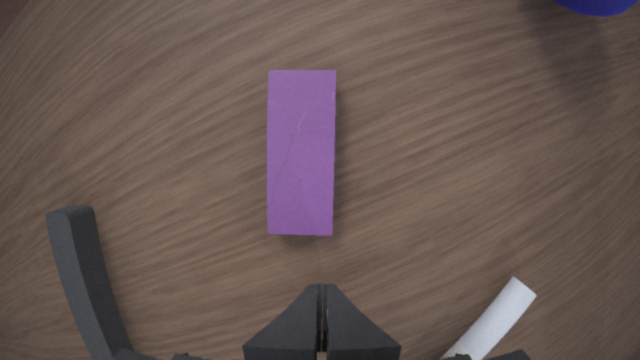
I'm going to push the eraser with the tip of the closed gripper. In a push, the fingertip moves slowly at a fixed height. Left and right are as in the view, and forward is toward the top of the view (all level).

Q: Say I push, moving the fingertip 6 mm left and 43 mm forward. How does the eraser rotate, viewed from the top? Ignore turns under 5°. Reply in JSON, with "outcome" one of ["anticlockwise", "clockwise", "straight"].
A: {"outcome": "straight"}

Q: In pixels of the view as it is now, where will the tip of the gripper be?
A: (305, 184)

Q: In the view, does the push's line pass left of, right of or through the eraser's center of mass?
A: Through it

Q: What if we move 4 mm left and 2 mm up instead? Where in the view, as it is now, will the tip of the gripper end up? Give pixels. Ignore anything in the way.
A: (311, 295)

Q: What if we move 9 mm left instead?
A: (298, 293)
